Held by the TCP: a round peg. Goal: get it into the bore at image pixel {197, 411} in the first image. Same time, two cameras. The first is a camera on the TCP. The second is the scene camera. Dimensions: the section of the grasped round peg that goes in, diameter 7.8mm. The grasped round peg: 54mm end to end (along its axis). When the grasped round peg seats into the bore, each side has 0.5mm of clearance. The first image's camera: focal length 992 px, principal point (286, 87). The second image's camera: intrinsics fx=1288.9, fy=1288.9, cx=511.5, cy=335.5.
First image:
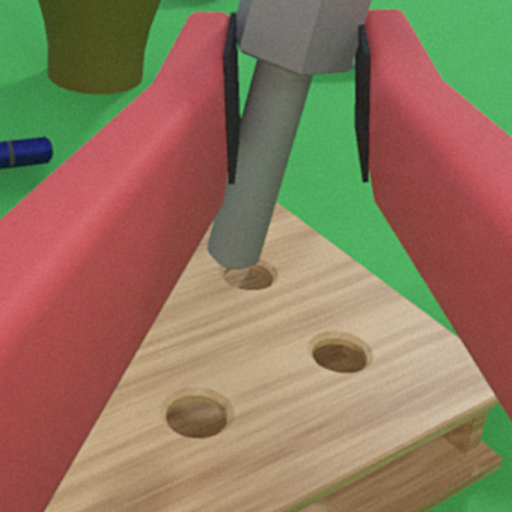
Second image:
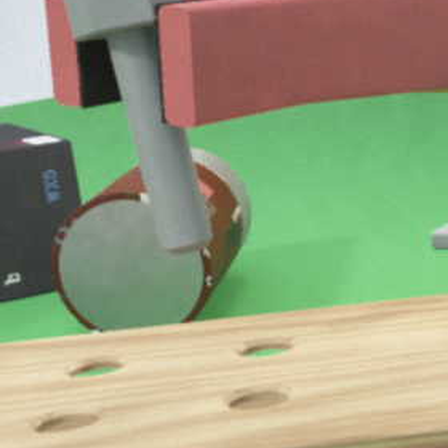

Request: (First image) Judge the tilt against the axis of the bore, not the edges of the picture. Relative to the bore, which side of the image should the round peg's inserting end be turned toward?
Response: Right
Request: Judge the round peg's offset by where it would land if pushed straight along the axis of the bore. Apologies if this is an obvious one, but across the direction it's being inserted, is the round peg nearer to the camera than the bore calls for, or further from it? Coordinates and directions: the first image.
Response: further
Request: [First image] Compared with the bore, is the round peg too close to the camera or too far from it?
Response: Too far
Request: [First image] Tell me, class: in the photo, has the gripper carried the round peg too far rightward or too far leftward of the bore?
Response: It has carried it too far rightward.
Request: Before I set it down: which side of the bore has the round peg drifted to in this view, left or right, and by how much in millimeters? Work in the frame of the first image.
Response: Right, 3 millimeters
